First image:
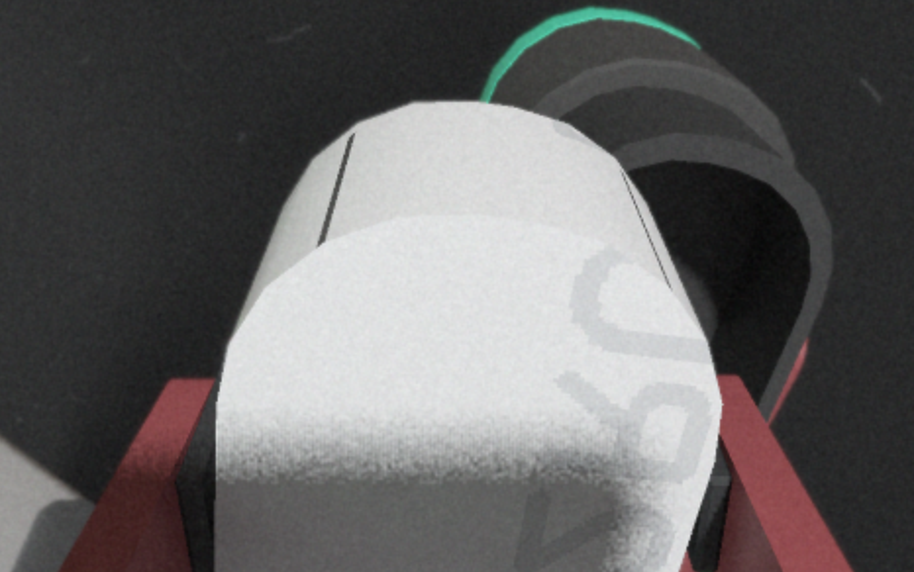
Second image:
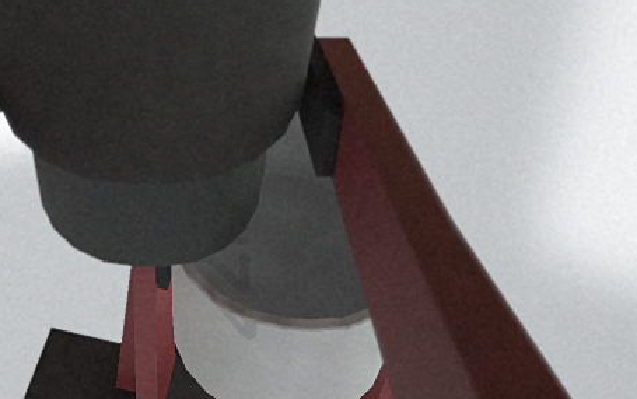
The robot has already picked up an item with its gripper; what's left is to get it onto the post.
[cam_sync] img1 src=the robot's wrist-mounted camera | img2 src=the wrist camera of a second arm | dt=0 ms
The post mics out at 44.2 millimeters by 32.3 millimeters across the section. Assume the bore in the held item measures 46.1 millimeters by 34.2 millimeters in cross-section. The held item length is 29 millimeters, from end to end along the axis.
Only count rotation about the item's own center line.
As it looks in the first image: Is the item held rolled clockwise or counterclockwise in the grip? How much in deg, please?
Clockwise, 8°
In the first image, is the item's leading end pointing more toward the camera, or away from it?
Away
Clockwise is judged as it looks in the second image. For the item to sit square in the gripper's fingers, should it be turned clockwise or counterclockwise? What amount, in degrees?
Clockwise, 8°
